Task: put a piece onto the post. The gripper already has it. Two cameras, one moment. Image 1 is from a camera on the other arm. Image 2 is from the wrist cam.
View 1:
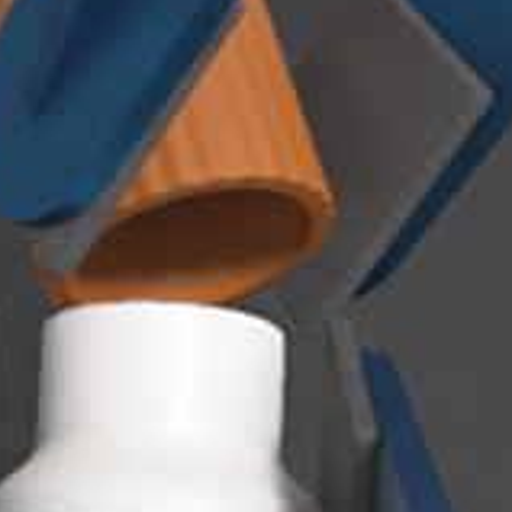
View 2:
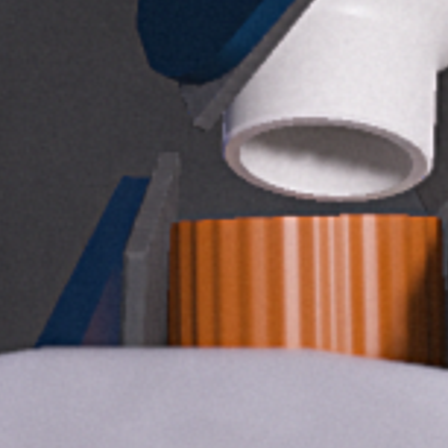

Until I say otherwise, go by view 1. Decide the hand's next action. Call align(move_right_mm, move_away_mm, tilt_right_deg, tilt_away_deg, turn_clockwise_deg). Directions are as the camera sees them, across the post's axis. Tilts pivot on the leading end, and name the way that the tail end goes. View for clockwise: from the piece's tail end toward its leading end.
align(-1.9, -0.2, 17, -12, 0)
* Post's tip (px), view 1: (164, 330)
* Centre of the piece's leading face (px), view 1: (191, 254)
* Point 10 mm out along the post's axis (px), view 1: (170, 211)
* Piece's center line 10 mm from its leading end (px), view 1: (160, 152)
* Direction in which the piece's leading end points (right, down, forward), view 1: [0.26, 0.84, -0.48]
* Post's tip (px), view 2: (326, 161)
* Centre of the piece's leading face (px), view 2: (304, 221)
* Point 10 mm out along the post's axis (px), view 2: (318, 264)
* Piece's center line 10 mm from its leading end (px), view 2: (306, 335)
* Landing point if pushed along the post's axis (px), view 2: (309, 155)
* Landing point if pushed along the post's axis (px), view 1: (187, 331)
